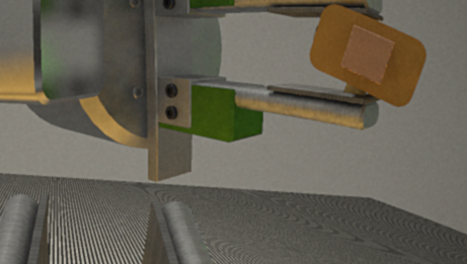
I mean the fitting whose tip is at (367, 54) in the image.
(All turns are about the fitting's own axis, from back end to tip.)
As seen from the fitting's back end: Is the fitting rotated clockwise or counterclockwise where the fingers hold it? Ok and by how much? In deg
18° counterclockwise

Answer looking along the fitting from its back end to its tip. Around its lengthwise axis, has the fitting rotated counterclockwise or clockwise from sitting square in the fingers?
Counterclockwise

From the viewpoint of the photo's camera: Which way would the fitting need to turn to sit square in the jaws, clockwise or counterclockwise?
Counterclockwise

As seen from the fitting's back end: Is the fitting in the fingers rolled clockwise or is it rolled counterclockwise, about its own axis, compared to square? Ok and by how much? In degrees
18° counterclockwise
